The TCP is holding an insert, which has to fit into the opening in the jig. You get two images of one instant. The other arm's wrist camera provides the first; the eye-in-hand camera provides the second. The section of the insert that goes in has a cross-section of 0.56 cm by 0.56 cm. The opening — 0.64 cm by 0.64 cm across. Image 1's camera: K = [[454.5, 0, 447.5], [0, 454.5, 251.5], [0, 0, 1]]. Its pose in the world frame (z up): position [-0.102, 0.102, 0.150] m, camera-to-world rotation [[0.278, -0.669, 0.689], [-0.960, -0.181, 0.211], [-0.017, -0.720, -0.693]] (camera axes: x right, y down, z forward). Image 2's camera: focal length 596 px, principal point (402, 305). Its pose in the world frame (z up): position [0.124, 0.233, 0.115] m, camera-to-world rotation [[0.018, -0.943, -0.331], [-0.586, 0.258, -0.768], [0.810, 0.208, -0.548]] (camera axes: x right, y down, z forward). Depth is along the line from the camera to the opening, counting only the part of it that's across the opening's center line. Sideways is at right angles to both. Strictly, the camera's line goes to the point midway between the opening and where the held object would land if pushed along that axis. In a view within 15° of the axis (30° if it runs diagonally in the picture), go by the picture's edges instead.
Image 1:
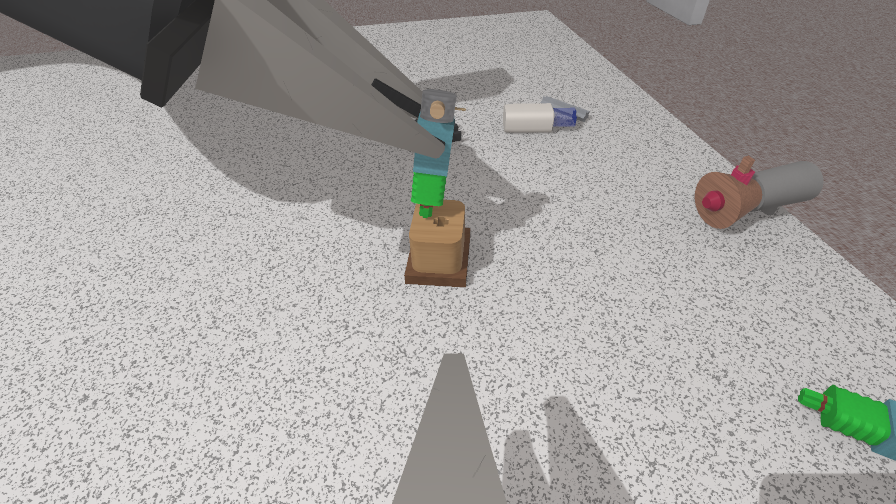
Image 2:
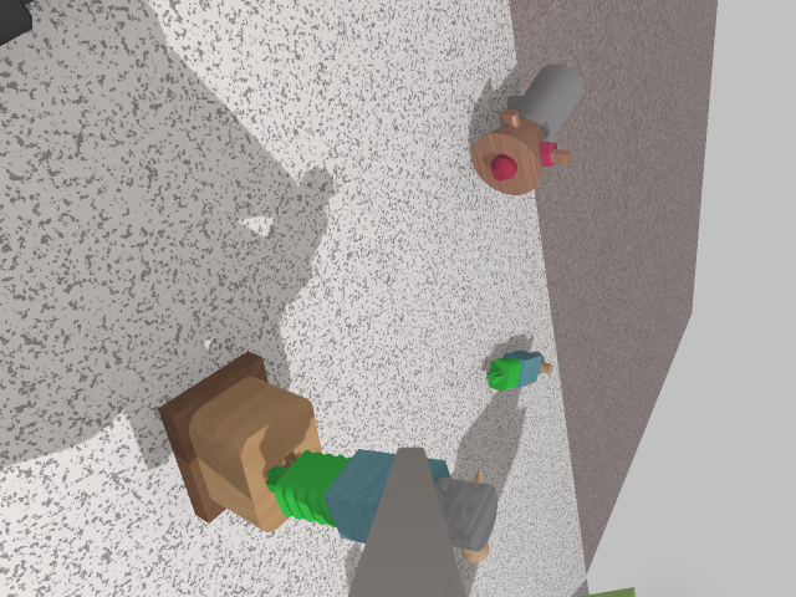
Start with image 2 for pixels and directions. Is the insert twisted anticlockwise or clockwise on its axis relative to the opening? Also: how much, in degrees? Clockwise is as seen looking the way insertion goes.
3° anticlockwise
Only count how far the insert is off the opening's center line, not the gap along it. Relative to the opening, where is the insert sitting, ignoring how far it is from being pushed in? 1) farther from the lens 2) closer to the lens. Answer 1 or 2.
2
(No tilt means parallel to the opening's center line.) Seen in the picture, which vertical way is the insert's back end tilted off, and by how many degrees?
Up, 12°
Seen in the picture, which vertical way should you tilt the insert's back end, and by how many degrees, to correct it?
Down, 12°
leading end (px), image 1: (425, 215)
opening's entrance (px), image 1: (441, 221)
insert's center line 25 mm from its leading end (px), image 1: (431, 161)
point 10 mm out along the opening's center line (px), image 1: (440, 203)
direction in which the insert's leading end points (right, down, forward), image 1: [-0.13, 0.83, 0.55]
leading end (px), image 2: (272, 478)
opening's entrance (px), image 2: (292, 463)
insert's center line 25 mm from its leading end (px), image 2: (361, 494)
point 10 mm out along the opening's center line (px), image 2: (323, 479)
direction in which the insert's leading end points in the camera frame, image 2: [-0.84, 0.02, 0.53]
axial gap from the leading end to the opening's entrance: 1 mm
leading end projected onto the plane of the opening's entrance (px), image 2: (268, 476)
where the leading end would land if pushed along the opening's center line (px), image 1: (425, 217)
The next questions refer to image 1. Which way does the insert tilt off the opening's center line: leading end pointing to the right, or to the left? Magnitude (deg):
9° left
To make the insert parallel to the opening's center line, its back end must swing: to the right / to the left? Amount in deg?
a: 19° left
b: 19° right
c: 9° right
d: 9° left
d
